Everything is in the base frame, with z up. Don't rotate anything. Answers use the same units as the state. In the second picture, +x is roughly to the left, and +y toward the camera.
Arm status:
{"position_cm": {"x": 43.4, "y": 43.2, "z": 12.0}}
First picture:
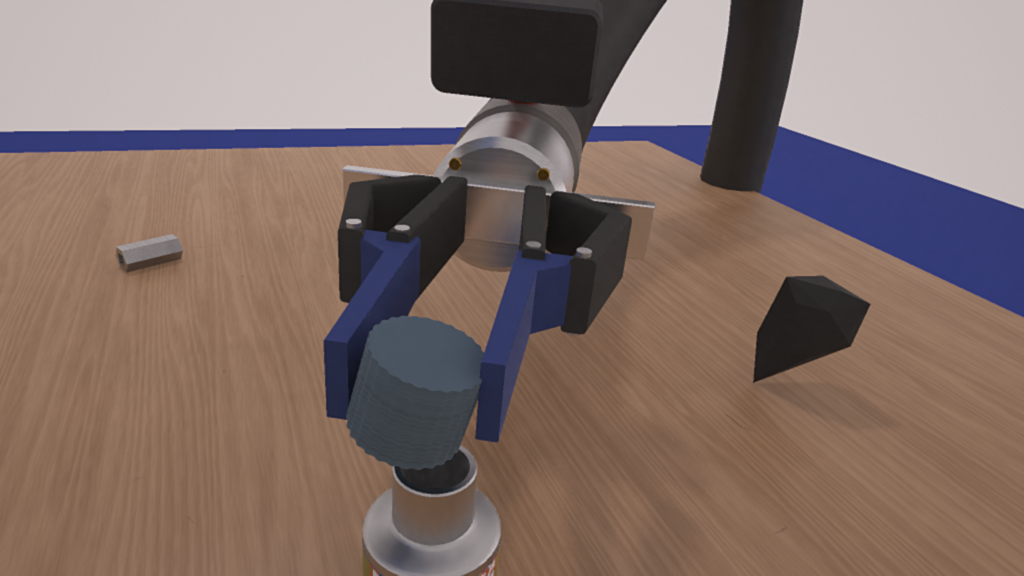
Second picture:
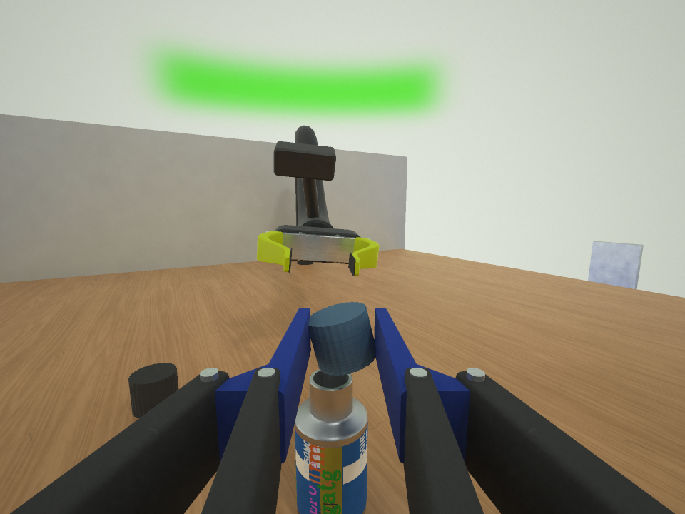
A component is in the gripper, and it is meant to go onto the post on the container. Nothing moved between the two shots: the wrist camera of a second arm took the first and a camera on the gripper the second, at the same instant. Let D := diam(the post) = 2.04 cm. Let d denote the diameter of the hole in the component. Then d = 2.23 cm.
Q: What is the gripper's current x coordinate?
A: 43.4 cm
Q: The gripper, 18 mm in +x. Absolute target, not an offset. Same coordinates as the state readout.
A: {"x": 45.2, "y": 43.2, "z": 12.0}
